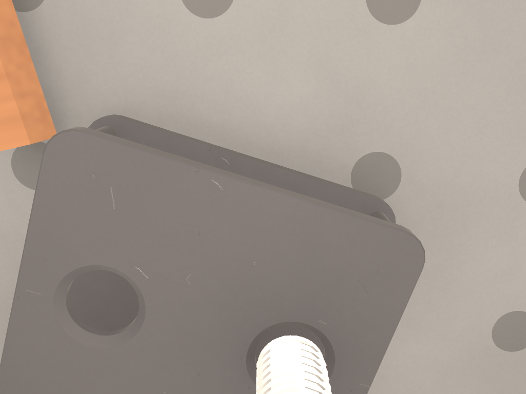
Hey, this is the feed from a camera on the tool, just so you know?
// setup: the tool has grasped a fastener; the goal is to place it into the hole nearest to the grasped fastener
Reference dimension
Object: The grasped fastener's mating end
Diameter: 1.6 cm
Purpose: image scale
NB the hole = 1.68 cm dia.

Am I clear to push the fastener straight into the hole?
Yes. It's lined up and straight, so slide it straight in.
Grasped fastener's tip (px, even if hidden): (290, 363)
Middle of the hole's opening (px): (290, 361)
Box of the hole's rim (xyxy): [254, 329, 326, 391]
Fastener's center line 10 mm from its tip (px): (293, 392)
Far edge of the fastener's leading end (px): (293, 390)
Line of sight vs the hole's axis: 34°
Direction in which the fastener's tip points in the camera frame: [0.00, -0.27, 0.96]
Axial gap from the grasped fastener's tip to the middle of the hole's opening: 1.1 mm
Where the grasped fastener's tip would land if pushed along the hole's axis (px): (290, 360)
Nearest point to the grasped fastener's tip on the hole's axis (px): (290, 364)
